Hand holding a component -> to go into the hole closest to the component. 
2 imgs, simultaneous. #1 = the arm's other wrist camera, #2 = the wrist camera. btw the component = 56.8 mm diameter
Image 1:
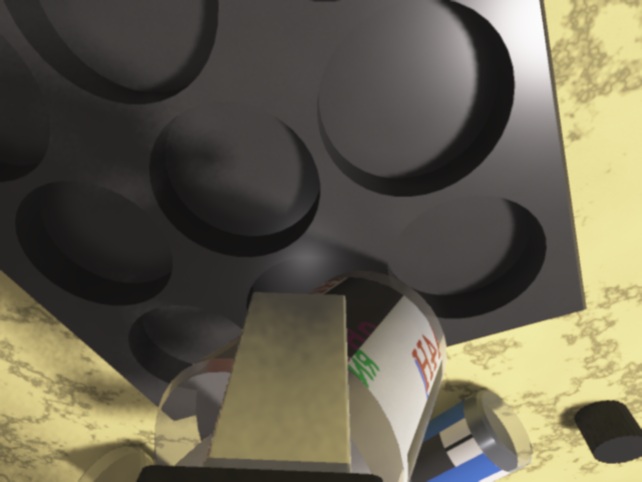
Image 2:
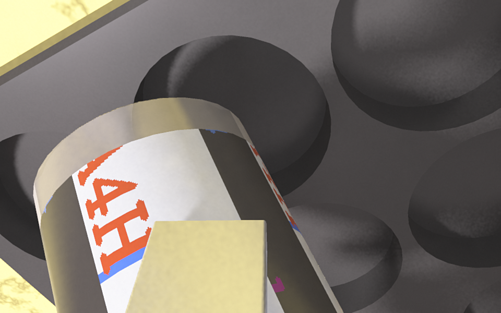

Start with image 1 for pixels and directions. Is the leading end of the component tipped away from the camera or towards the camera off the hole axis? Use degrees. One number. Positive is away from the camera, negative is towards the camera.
24
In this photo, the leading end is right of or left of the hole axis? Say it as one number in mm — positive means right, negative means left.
22
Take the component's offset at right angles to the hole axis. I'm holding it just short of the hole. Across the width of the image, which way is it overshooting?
To the right.
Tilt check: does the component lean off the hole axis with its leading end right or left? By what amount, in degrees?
right, 23°
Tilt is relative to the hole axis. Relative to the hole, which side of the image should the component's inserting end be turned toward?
Left
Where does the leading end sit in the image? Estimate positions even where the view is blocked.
[370, 341]
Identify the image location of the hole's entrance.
[315, 312]
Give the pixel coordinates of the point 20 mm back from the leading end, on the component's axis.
[351, 365]
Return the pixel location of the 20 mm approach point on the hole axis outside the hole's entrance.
[313, 349]
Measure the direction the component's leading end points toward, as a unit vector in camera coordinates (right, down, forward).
[0.43, -0.17, 0.89]
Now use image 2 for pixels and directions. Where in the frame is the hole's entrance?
[231, 131]
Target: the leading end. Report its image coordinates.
[146, 169]
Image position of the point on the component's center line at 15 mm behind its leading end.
[163, 215]
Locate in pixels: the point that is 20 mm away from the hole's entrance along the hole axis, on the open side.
[226, 171]
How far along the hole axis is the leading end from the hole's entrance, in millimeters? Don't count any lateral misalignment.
17 mm
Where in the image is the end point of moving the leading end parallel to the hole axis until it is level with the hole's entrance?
[158, 137]
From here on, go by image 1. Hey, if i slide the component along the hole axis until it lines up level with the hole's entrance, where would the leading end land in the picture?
[367, 311]
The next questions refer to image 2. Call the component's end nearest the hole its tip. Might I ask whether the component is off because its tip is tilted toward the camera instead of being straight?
Yes
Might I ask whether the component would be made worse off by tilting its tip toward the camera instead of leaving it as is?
Yes
